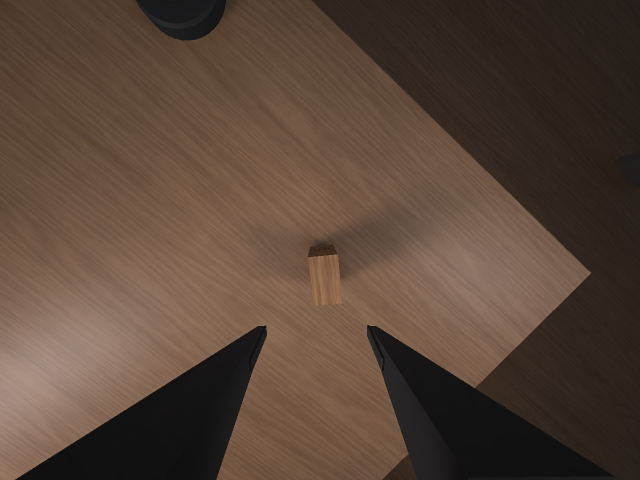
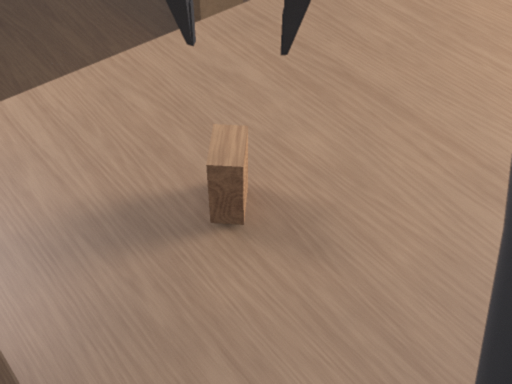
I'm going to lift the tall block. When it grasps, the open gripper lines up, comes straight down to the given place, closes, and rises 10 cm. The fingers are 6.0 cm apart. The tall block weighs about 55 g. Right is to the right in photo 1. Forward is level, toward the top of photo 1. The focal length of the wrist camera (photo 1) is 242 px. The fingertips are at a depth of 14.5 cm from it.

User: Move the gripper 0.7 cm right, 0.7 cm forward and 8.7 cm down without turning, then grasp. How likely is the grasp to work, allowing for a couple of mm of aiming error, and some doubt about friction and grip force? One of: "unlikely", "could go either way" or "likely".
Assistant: could go either way
